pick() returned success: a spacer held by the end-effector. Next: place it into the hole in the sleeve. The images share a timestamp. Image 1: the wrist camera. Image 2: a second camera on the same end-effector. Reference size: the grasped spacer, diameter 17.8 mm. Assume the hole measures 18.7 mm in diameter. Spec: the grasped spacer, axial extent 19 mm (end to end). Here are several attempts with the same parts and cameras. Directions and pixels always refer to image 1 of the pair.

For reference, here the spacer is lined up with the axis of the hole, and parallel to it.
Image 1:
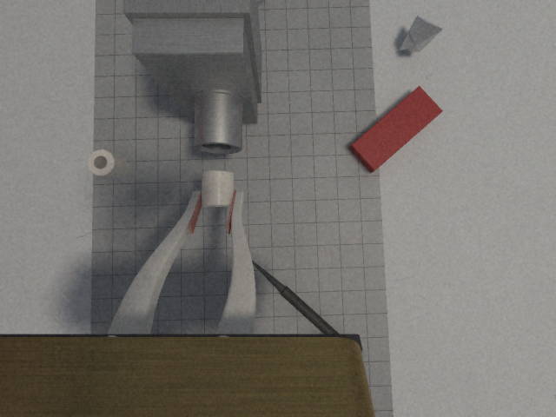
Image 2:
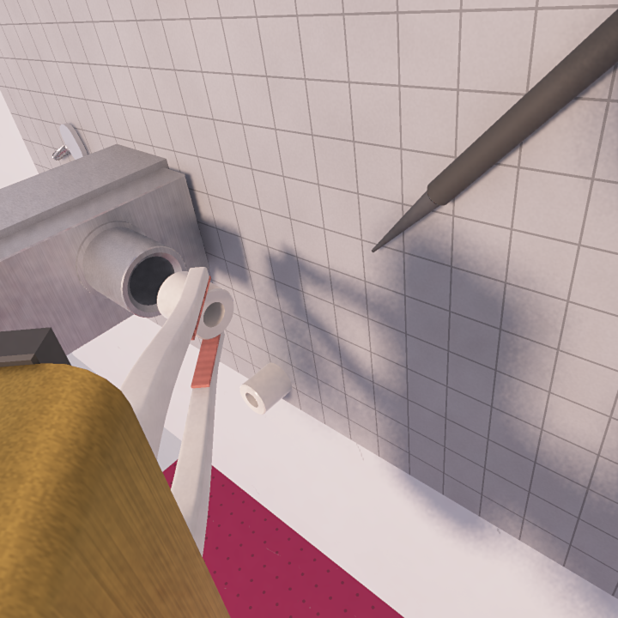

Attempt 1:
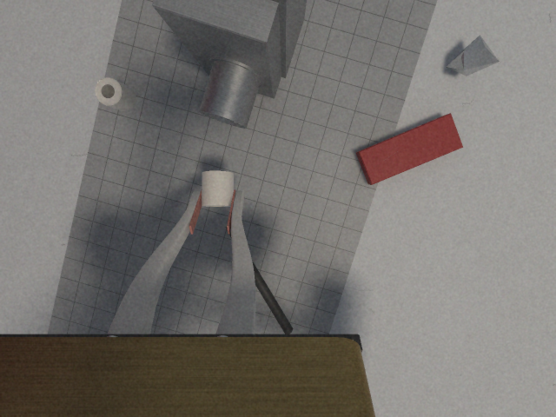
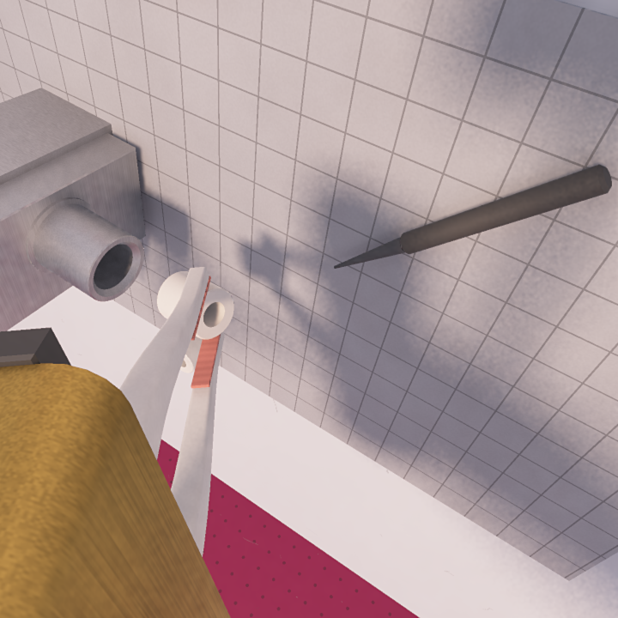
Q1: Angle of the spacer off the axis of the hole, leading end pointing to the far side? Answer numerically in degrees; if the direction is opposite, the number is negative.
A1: +14
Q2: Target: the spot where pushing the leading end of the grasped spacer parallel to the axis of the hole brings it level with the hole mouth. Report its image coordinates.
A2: [233, 123]

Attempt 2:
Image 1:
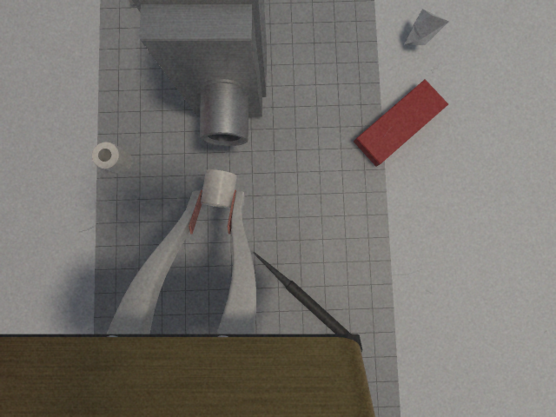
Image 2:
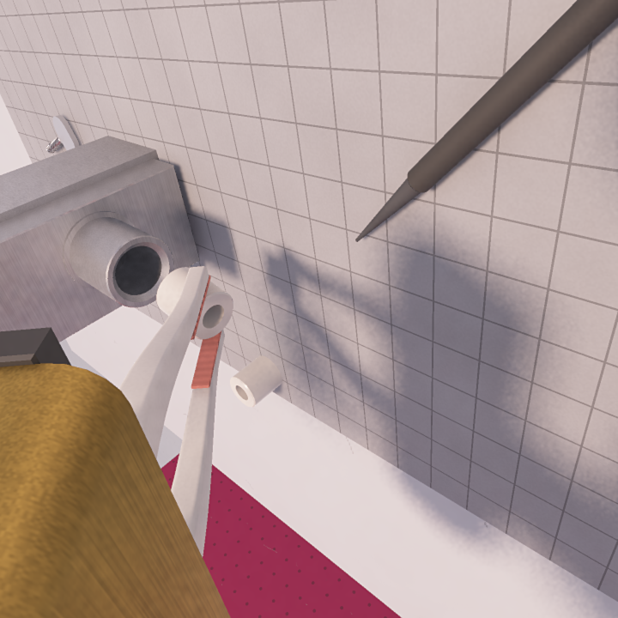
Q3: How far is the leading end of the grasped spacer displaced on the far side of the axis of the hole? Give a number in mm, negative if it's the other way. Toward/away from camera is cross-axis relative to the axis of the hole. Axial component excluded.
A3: +2.4
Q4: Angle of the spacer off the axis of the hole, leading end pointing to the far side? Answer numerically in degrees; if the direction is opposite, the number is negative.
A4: 0
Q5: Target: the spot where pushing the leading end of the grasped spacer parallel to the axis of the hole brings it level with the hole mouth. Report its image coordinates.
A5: [222, 141]
